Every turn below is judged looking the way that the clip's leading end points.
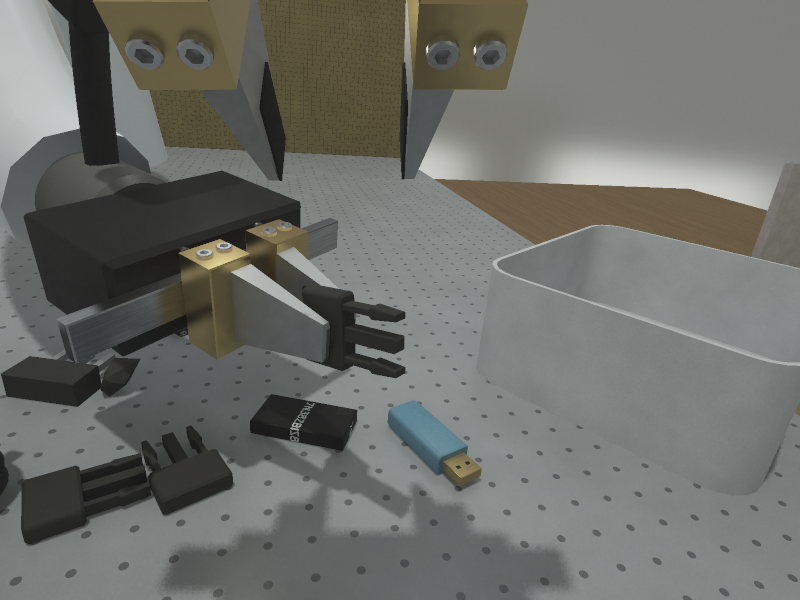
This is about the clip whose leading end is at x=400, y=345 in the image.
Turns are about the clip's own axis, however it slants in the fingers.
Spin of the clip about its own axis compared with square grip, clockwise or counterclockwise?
counterclockwise

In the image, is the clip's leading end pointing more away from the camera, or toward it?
toward
